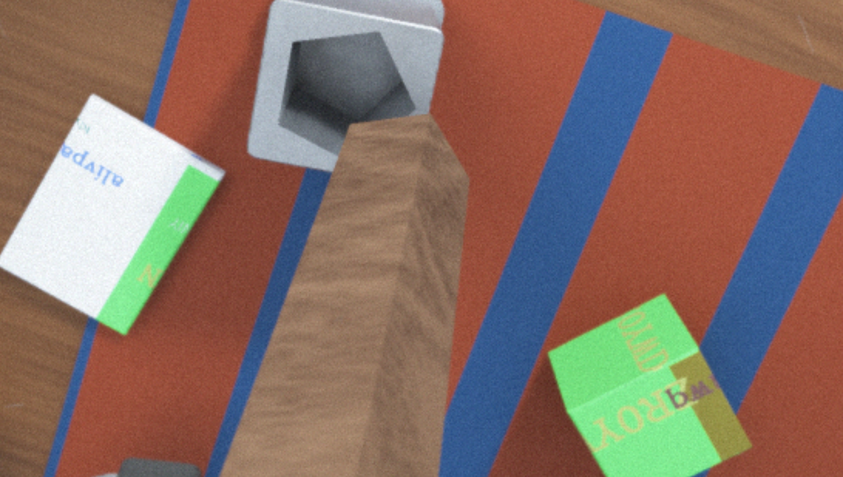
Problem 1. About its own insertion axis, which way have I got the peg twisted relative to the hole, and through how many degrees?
Counterclockwise, through 4 degrees.
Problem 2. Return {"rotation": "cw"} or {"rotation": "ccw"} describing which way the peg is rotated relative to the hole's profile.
{"rotation": "ccw"}
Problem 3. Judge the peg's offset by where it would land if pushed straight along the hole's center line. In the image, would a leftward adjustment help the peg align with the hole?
Yes
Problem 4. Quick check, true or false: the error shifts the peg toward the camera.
False
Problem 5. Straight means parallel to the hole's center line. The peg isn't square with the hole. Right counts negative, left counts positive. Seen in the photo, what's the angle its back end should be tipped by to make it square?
-7°
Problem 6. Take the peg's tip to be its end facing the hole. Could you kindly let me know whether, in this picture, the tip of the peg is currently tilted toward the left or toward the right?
The tip is tilted toward the right.
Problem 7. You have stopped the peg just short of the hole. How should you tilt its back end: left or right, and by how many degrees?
Right, 7°
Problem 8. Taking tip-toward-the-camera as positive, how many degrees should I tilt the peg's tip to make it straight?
-11 degrees
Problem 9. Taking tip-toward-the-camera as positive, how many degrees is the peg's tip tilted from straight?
11 degrees
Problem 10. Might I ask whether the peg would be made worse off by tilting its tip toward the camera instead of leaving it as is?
Yes
